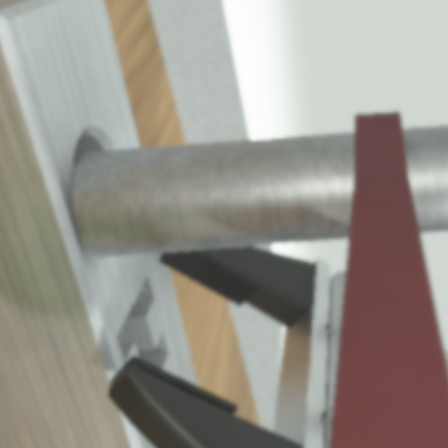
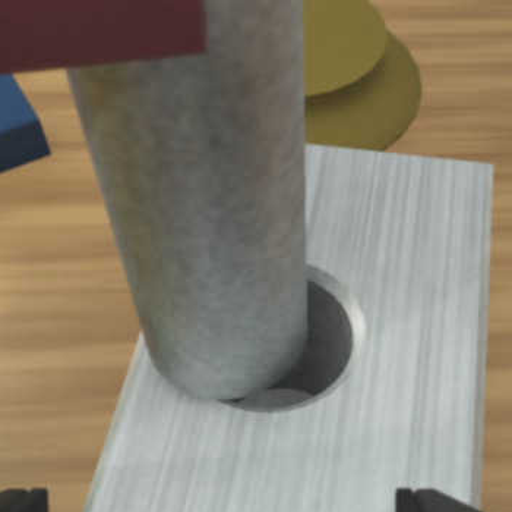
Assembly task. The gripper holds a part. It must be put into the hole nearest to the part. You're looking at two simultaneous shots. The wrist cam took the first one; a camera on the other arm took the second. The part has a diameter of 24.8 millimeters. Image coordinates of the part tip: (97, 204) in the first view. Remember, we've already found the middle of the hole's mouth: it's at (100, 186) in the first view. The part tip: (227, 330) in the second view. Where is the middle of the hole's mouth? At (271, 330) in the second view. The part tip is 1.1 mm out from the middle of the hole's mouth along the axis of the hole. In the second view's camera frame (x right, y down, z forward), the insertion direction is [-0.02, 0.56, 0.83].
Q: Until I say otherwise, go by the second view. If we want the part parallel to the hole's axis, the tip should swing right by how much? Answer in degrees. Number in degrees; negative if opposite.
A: 0.0

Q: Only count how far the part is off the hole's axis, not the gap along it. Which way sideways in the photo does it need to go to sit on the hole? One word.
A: right

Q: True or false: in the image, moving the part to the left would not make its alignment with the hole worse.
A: False

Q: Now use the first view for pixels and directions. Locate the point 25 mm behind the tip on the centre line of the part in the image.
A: (204, 196)

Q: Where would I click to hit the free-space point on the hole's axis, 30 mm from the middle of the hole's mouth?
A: (224, 177)

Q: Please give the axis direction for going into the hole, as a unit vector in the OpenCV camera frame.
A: [-1.00, 0.07, 0.00]

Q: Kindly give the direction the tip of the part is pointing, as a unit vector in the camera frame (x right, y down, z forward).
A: [-1.00, 0.07, 0.00]

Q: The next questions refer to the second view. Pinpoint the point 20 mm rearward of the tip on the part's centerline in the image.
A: (214, 243)

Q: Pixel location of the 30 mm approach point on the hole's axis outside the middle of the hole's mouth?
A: (260, 192)

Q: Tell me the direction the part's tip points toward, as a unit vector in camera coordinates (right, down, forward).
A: [-0.02, 0.56, 0.83]

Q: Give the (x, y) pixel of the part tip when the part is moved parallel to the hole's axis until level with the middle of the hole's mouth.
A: (227, 334)

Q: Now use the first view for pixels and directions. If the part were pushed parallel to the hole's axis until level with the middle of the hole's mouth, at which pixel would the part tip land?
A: (93, 204)
